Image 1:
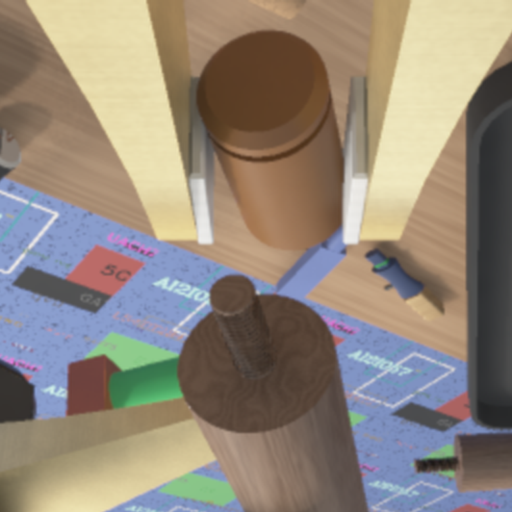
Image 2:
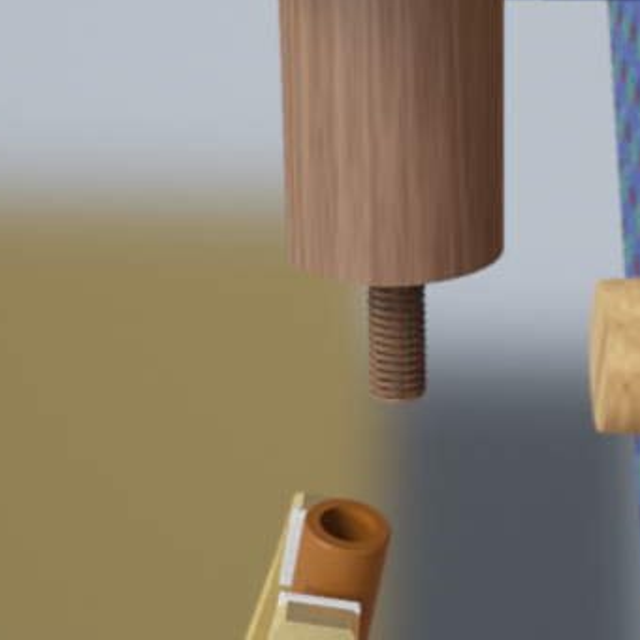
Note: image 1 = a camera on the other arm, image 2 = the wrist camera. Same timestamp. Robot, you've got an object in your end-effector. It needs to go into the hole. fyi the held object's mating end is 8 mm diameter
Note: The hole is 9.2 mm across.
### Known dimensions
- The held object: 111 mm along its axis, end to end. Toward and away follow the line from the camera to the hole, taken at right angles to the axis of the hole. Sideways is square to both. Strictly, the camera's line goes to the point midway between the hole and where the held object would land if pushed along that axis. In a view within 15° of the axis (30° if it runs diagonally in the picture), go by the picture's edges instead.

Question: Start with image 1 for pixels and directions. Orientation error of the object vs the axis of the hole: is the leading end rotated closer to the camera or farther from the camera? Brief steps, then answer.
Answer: Leading end at (231, 293)
50 mm back along its center line: (282, 435)
If it were straight, that would be at (281, 389)
The difference has a component of 44.7 px closer to the camera
At about 4.66 px/mm, that's 44.7 / 4.66 = 9.6 mm
Its tail end leans asin(9.6 / 50) = 11° that way, so its leading end points farther from the camera
=> Farther

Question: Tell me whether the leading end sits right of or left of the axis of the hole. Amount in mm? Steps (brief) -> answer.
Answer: Leading end at (231, 293), hole at (295, 200)
Gap along the axis ≈ 32.2 mm
Pushed straight in, it lands at (181, 195)
Its miss has a component of 103.7 px left
Scale that way ≈ 7.74 px/mm
Offset = 103.7 / 7.74 = 13.4 mm
=> Left, 13.4 mm

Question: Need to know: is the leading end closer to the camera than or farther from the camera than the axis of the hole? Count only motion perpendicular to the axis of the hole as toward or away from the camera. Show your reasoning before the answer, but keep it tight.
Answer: Image 1: leading end at (231, 293), hole at (295, 200)
Image 2: leading end at (398, 390), hole at (347, 523)
Let g be the gap along the axis, d the offset away from image 1's camera, and s the offset to the right in image 1
s ≈ -13.4 mm
In image 1 it looks 10.5 mm out along the axis: 0.48 g - 0.87 d - 0.09 s = 10.5
In image 2 it looks 18.2 mm out along the axis: 0.83 g - 0.16 d + 0.54 s = 18.2
Solving: g = 32.0 mm, d = 7.0 mm
=> Farther

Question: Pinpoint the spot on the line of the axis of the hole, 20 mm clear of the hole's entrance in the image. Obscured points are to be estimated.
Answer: (315, 266)

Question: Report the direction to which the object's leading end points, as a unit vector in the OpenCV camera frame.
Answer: [-0.17, -0.41, -0.90]

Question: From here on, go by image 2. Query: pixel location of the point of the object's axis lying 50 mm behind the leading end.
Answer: (391, 28)

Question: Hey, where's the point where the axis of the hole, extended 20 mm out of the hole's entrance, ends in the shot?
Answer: (370, 412)

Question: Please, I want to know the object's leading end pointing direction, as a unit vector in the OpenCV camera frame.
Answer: [0.01, 0.97, 0.26]

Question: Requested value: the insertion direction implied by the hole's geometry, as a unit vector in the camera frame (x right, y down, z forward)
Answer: [-0.19, 0.95, 0.26]

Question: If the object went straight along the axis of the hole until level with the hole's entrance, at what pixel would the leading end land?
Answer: (357, 587)
